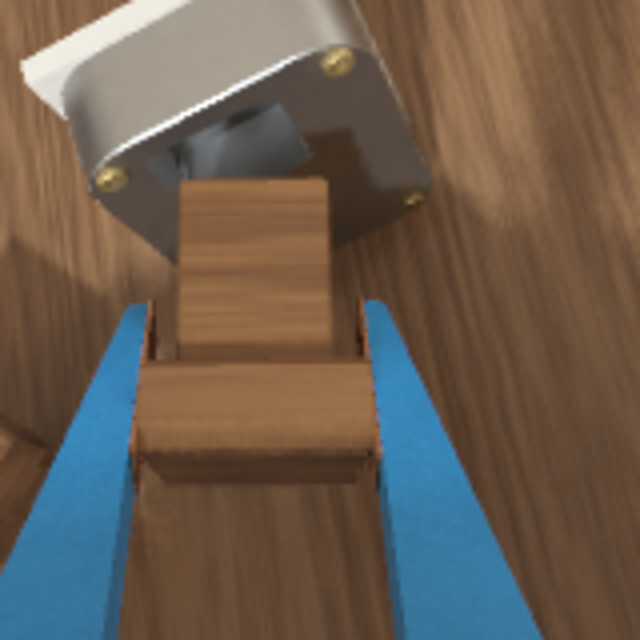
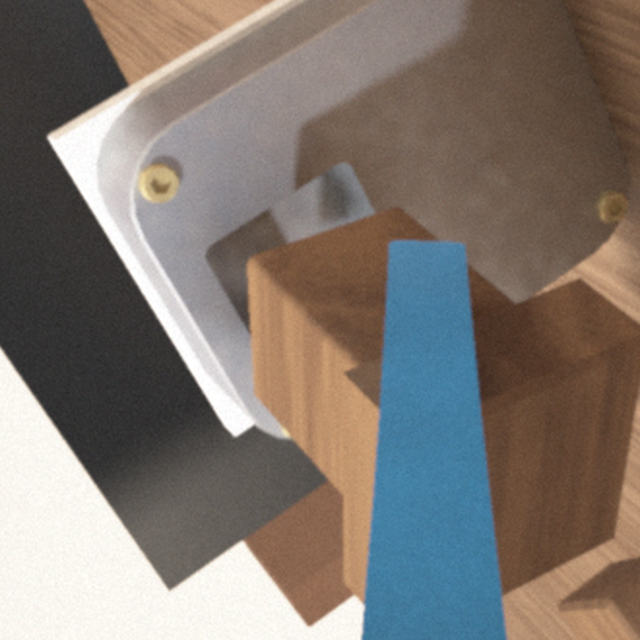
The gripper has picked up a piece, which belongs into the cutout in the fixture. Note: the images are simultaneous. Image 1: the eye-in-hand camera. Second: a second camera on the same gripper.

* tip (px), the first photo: x=254, y=204
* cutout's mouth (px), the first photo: x=232, y=159
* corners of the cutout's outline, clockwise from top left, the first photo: x=140, y=162, x=272, y=94, x=315, y=156, x=197, y=215
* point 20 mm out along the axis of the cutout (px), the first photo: x=272, y=261
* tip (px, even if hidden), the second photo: x=324, y=299
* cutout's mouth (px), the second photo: x=313, y=275
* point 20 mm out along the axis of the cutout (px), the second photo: x=374, y=315
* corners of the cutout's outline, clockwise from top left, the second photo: x=201, y=251, x=347, y=158, x=417, y=297, x=281, y=389
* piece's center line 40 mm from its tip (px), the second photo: x=514, y=484
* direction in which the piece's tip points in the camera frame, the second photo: [-0.56, -0.51, 0.65]
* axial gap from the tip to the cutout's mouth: 11 mm
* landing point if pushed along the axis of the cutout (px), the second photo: x=293, y=278
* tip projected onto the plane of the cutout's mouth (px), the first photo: x=233, y=149
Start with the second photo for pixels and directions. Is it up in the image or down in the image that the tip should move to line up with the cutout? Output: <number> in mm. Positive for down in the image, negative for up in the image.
0
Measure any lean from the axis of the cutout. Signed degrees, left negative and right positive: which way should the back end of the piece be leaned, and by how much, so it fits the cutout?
-10°
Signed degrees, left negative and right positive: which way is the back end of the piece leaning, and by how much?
+10°
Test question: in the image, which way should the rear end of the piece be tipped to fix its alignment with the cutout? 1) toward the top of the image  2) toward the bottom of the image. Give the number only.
1
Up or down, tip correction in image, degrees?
Down 17°
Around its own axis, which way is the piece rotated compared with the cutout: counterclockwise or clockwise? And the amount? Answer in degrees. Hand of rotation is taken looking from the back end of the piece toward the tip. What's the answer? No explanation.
clockwise, 18 degrees
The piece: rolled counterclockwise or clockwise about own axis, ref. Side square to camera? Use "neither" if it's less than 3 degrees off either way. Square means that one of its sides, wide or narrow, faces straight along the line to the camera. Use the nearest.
clockwise
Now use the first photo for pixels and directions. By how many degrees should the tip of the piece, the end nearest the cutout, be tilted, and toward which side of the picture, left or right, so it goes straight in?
19° to the left
